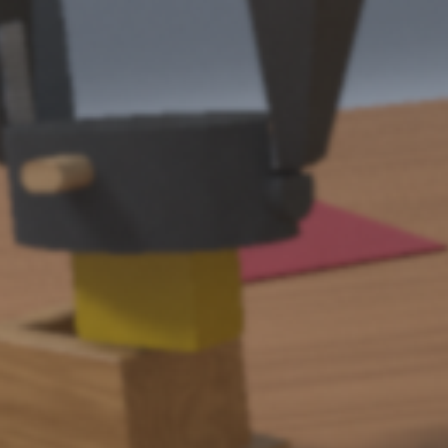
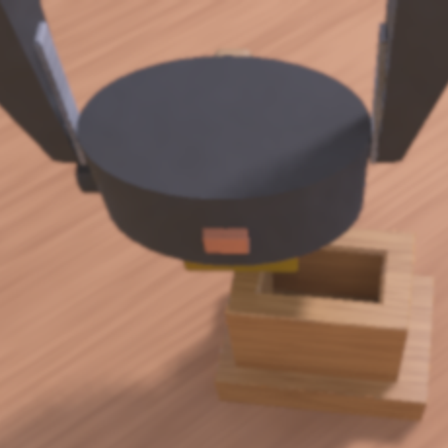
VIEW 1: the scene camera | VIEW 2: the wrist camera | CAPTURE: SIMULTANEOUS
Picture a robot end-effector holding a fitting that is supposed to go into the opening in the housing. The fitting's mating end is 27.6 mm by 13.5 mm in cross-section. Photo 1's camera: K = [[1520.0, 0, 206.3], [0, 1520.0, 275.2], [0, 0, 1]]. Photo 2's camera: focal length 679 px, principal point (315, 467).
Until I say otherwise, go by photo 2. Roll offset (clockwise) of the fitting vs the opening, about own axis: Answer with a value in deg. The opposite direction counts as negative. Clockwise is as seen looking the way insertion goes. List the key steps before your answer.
Across its leading end, its midline runs from (190, 250) to (295, 250)
Matched to the opening, that would run from (191, 245) to (295, 255)
So it's rolled about 7° counterclockwise
So: -7

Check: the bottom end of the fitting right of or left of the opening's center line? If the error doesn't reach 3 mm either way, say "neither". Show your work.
Leading end at (242, 250), opening at (323, 271)
Gap along the axis ≈ 0.6 mm
Pushed straight in, it lands at (243, 251)
Its miss has a component of 78.6 px left
Scale that way ≈ 4.02 px/mm
Offset = 78.6 / 4.02 = 19.6 mm
So: left

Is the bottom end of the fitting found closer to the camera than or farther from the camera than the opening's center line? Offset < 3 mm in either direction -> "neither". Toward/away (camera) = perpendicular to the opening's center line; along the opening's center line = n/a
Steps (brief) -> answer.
Photo 2: leading end at (242, 250), opening at (323, 271)
Photo 1: leading end at (160, 338), opening at (100, 325)
Let g be the gap along the axis, d the offset away from photo 2's camera, and s the offset to the right in photo 2
s ≈ -19.5 mm
In photo 2 it looks 4.7 mm out along the axis: 0.64 g + 0.77 d + 0.07 s = 4.7
In photo 1 it looks -3.7 mm out along the axis: 0.97 g - 0.18 d + 0.15 s = -3.7
Solving: g = 0.6 mm, d = 7.4 mm
So: farther

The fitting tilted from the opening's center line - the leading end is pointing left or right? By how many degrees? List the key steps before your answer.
Leading end at (242, 250)
30 mm back along its center line: (229, 156)
If it were straight, that would be at (228, 151)
The difference has a component of 0.5 px right
At about 4.81 px/mm, that's 0.5 / 4.81 = 0.1 mm
Its top leans asin(0.1 / 30) = 0° that way
So: 0°

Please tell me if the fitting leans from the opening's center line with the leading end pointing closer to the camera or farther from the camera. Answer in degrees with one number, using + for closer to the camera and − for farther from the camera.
-3

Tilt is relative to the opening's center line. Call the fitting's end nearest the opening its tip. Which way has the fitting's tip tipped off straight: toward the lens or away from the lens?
Away from the lens, by 3°.
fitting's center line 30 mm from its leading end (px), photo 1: (147, 169)
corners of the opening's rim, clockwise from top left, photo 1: (20, 326), (80, 308), (182, 323), (122, 343)
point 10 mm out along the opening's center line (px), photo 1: (94, 273)
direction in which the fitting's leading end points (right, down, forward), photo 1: [0.07, 0.98, 0.16]
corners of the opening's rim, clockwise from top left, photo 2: (269, 242), (384, 252), (379, 301), (260, 290)
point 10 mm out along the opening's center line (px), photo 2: (323, 242)
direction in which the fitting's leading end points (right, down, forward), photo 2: [-0.01, 0.35, 0.94]
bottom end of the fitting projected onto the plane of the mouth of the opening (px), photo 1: (161, 341)

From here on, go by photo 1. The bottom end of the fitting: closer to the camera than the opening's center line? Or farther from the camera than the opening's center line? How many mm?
closer, 18.0 mm

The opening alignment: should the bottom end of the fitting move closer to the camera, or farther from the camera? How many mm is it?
farther, 18.0 mm
